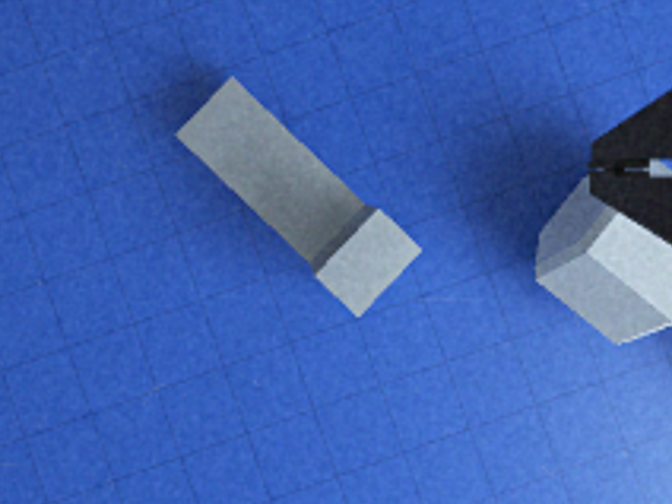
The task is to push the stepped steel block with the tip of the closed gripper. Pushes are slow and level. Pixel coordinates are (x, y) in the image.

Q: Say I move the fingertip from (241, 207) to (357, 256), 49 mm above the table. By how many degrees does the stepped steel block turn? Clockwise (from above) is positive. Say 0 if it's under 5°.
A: -15

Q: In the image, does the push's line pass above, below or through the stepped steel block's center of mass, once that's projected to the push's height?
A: Below it

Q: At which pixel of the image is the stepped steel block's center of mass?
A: (313, 210)

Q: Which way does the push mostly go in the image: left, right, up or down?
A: right
